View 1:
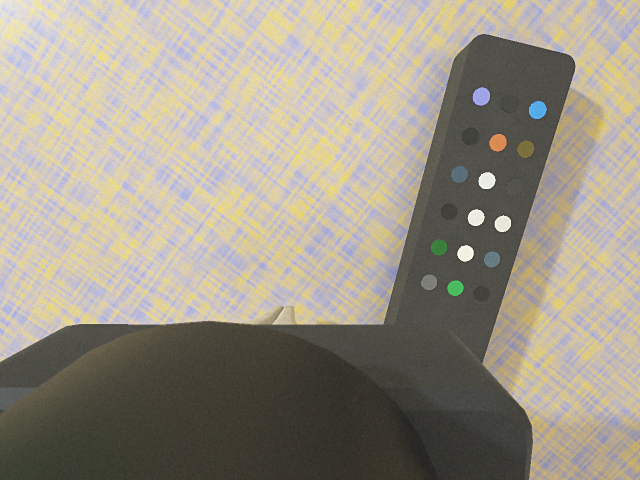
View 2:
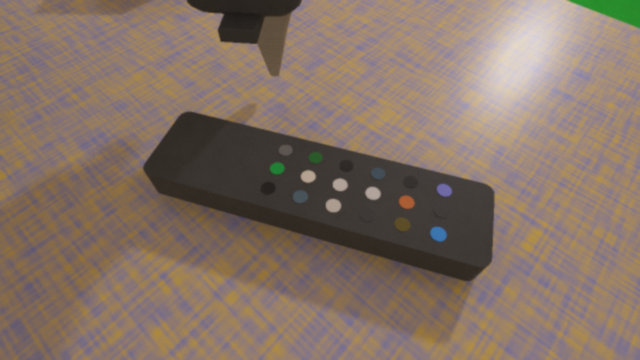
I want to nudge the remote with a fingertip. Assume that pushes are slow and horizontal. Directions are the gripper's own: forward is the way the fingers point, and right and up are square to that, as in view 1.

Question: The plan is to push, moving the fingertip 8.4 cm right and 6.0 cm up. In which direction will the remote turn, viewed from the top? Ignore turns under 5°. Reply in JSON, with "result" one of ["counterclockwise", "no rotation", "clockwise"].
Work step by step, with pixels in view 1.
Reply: The push goes from (284, 310) to (474, 178).
In view 1, it goes mostly right.
The center of mass is at (459, 241). Projected to the push's height, it's at (463, 242).
The push's line passes above the center of mass.
Pushing right, above the center of mass, turns it clockwise.
Answer: {"result": "clockwise"}
